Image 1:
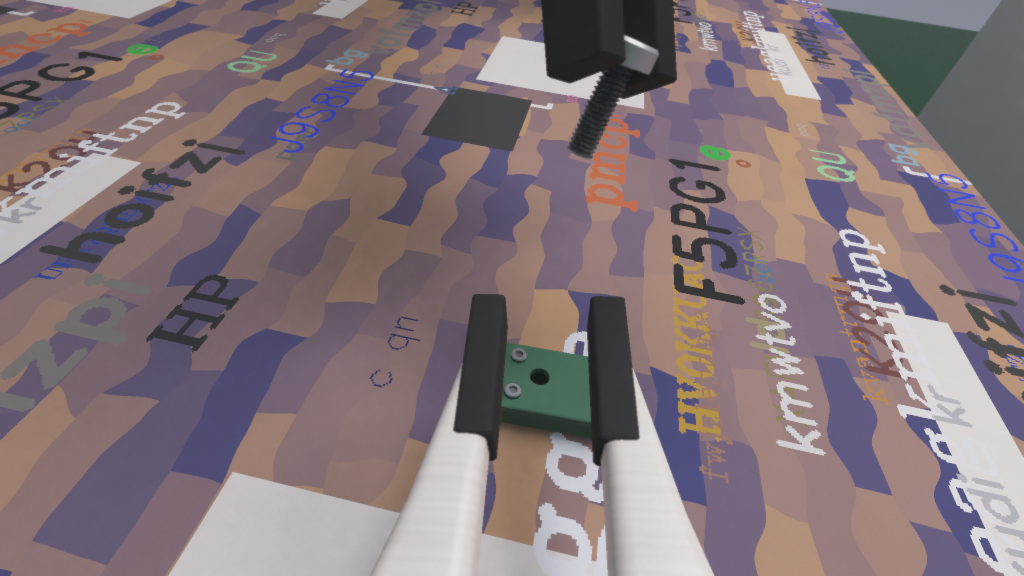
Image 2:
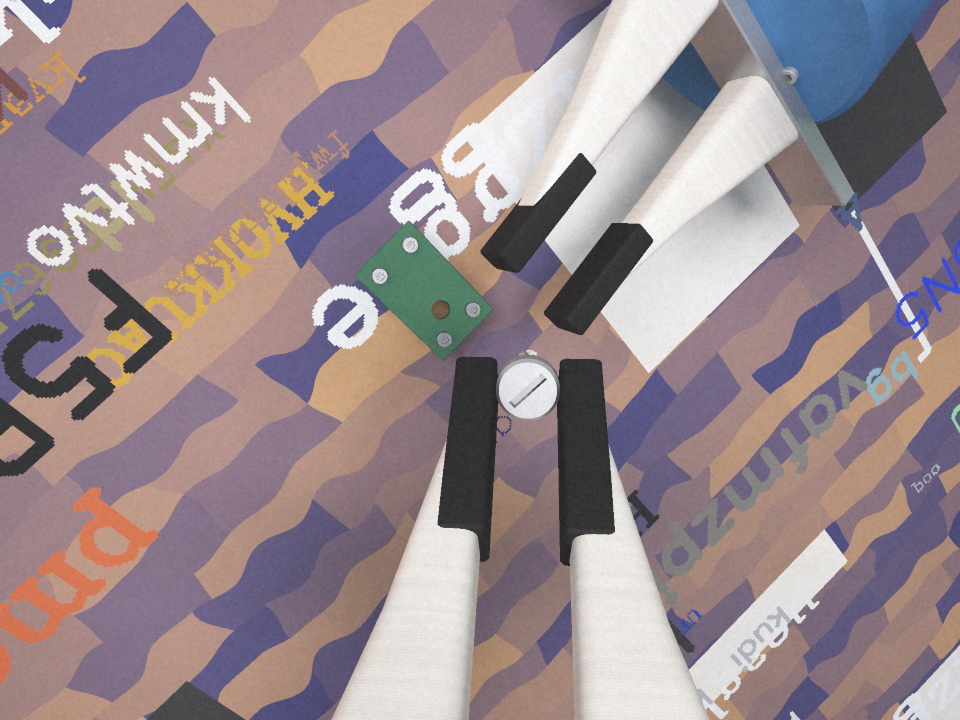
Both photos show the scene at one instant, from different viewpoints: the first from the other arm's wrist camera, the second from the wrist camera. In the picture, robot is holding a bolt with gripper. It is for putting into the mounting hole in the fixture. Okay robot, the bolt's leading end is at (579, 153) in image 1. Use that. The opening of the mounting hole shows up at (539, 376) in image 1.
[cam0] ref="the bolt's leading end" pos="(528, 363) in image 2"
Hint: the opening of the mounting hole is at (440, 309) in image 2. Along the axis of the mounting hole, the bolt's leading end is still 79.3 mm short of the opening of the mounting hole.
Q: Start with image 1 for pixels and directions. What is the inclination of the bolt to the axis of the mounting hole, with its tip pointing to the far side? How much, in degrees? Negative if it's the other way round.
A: -16
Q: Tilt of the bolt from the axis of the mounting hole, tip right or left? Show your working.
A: Tip at (579, 153)
20 mm back along its center line: (625, 53)
If it were straight, that would be at (600, 52)
The difference has a component of 24.5 px right
At about 5.53 px/mm, that's 24.5 / 5.53 = 4.4 mm
Its rear end leans asin(4.4 / 20) = 13° that way, so its tip points left
Answer: left
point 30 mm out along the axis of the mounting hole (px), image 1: (554, 314)
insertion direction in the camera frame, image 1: [-0.09, 0.69, 0.72]
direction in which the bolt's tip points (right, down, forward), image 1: [-0.36, 0.79, 0.50]
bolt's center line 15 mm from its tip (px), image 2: (528, 380)
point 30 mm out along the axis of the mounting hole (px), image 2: (463, 321)
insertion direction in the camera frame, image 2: [-0.28, -0.19, 0.94]
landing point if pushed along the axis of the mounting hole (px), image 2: (445, 316)
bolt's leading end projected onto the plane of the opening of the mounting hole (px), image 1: (532, 373)
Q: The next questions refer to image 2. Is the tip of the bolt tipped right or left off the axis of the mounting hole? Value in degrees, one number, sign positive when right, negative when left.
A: 21
